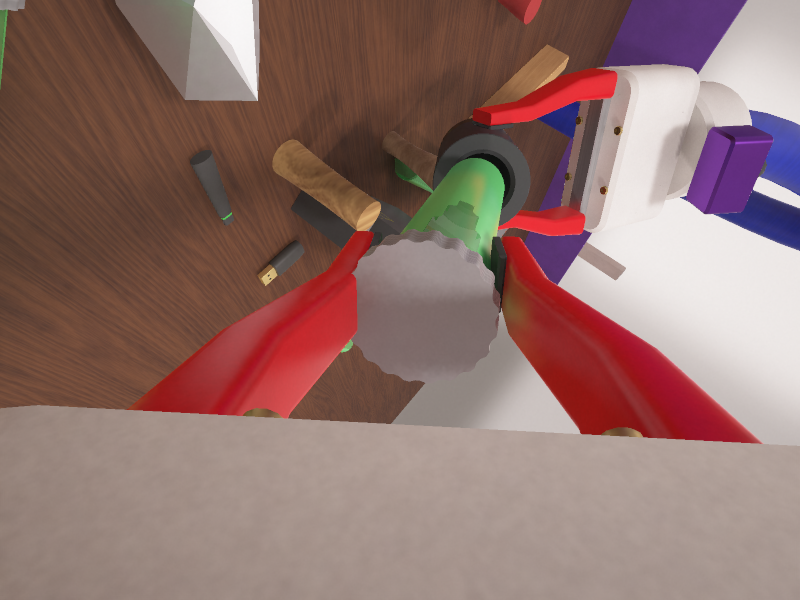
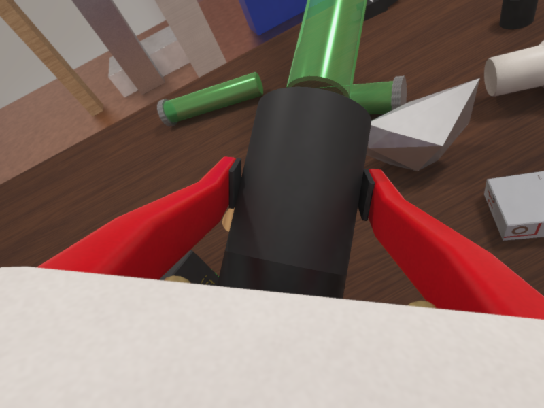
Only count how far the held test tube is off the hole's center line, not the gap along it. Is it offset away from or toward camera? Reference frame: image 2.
Away
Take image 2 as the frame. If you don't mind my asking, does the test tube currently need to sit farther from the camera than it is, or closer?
closer
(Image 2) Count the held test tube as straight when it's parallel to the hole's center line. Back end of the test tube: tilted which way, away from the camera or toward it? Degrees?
Away from the camera, 7°
